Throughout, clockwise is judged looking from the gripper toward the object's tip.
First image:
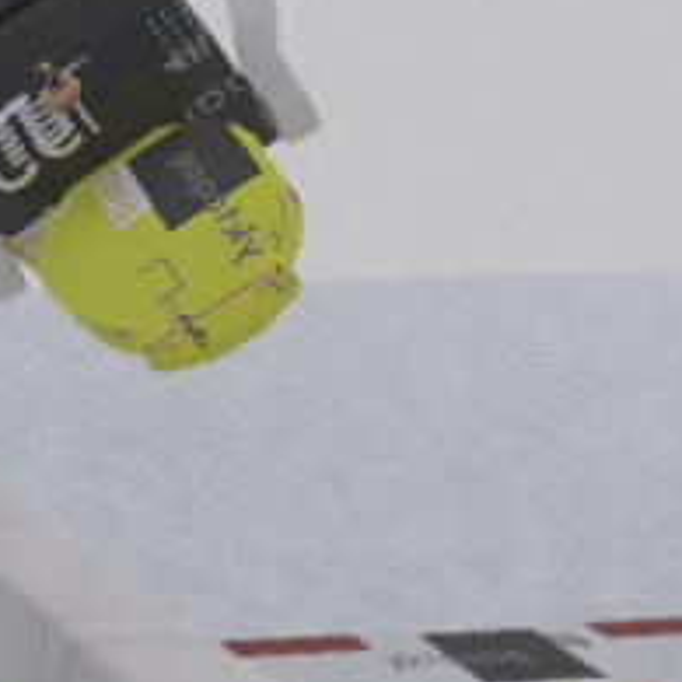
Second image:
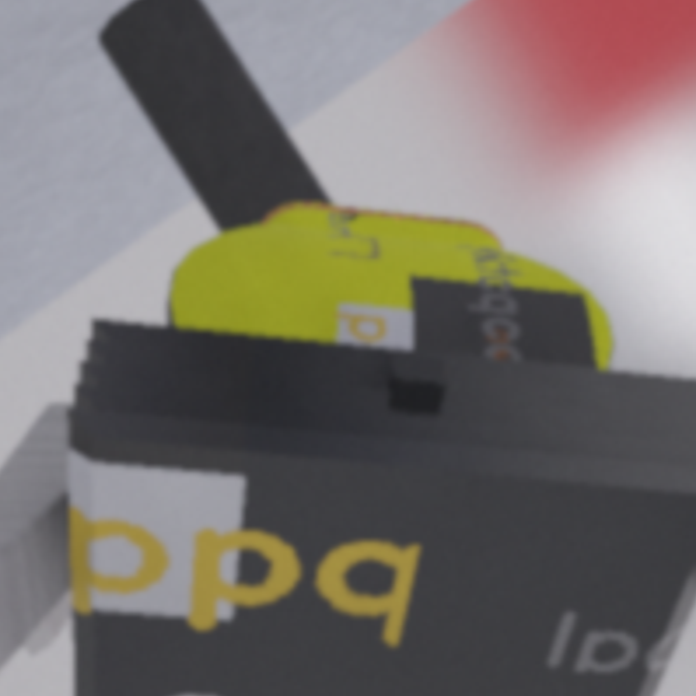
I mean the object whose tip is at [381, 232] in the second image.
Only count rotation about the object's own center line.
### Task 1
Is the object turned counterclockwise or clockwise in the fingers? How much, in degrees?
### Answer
Clockwise, 7.3°
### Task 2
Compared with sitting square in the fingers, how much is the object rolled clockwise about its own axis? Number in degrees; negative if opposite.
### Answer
7.3
